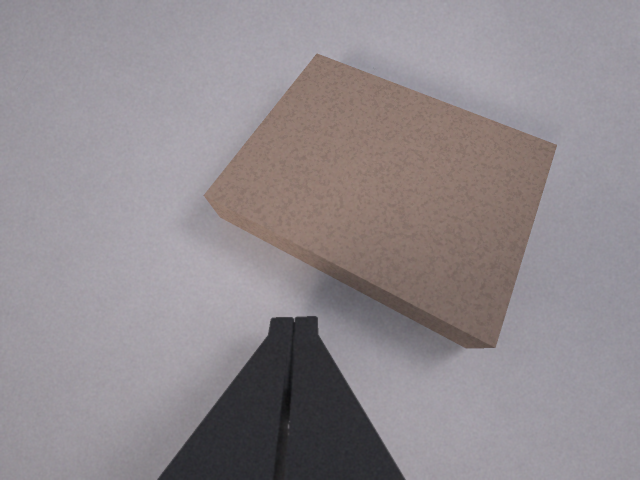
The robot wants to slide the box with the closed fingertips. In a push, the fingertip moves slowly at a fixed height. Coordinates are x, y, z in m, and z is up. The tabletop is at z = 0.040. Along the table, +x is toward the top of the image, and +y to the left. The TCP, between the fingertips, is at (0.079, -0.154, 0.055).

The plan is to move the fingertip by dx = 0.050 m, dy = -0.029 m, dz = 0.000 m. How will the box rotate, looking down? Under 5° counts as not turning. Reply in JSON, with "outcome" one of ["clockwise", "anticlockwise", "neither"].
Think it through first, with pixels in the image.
The push goes from (295, 331) to (359, 220).
In the image, it goes mostly up.
The center of mass is at (382, 182). Projected to the push's height, it's at (383, 178).
The push's line passes through the center of mass.
Pushing up, through the center of mass, slides it with almost no turn.
Answer: {"outcome": "neither"}
